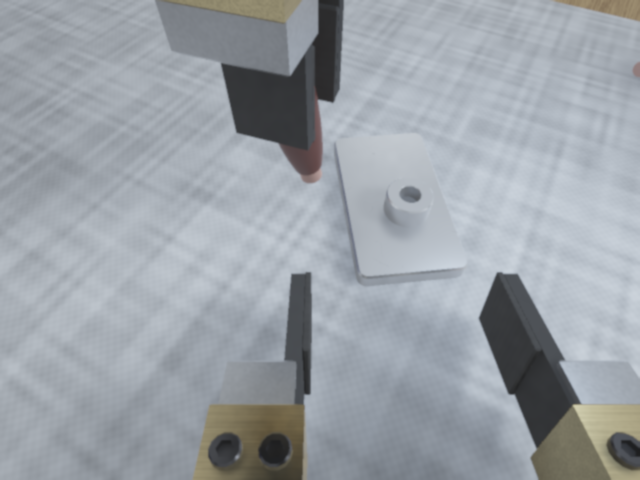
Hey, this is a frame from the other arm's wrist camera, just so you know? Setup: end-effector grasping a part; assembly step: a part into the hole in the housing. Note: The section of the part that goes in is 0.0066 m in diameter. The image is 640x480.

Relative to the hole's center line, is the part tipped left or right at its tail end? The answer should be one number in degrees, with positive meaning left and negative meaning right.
9
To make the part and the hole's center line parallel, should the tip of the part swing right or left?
Left
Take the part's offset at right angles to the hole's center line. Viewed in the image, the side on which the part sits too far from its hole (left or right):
Left
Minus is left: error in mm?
-31.1 mm
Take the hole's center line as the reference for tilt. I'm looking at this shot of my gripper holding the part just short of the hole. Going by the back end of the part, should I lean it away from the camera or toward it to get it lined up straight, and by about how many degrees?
Away from the camera, 4°
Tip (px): [311, 175]
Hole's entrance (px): [410, 194]
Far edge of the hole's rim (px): [410, 185]
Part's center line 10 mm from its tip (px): [304, 153]
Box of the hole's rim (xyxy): [399, 185, 421, 202]
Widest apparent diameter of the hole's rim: 22 px
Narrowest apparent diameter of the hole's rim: 16 px
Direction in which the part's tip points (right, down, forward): [0.17, 0.51, 0.85]
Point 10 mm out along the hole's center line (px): [416, 171]
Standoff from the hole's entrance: 5.4 mm
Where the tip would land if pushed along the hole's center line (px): [311, 187]
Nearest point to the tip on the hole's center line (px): [413, 182]
